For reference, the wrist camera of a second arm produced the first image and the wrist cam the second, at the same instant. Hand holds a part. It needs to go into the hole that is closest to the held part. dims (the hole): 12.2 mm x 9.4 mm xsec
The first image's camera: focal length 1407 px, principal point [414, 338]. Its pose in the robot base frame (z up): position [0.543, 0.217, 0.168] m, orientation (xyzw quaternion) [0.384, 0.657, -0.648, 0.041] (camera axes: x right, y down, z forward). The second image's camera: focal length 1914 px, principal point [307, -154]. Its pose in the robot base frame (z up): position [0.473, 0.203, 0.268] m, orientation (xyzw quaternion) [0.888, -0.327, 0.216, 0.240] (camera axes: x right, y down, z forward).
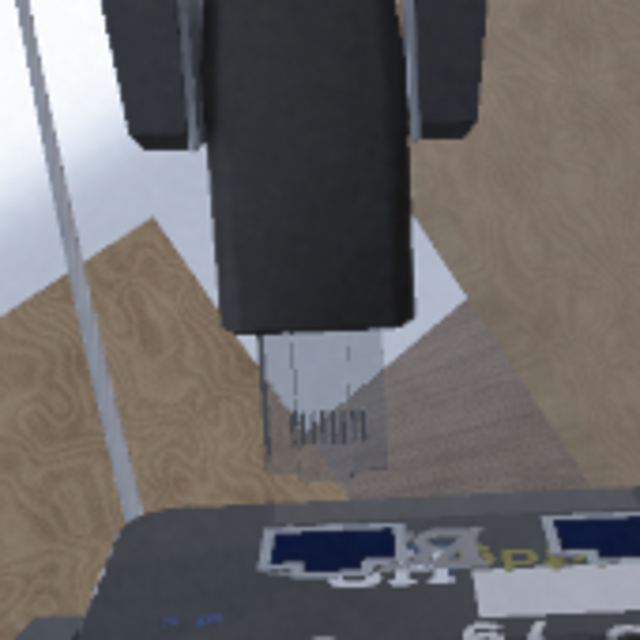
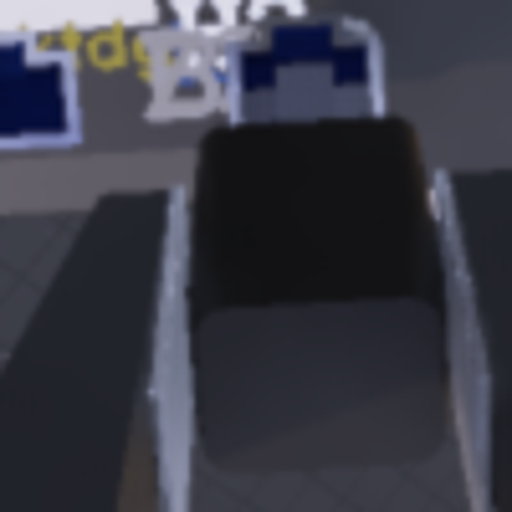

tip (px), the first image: [328, 461]
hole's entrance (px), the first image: [333, 545]
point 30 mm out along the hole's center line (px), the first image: [316, 252]
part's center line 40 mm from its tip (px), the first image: [304, 44]
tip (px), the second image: [307, 121]
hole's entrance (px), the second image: [305, 83]
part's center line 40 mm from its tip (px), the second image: [319, 351]
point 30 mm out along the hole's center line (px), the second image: [312, 226]
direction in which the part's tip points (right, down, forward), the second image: [-0.02, -0.25, 0.97]
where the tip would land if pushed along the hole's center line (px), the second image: [305, 83]
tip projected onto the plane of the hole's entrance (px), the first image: [333, 545]

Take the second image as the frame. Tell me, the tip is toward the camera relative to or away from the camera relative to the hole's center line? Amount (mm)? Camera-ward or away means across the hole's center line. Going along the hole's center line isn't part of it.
0.0 mm

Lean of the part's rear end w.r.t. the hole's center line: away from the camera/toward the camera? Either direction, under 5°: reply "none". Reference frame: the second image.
none
